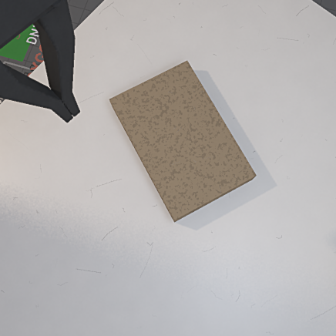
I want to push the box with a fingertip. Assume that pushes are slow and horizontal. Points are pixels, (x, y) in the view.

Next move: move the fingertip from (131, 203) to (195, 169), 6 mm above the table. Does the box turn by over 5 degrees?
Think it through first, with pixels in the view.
In the view, it goes mostly right.
The center of mass is at (180, 139).
The push's line passes below the center of mass.
Pushing right, below the center of mass, turns it counterclockwise.
Answer: Yes
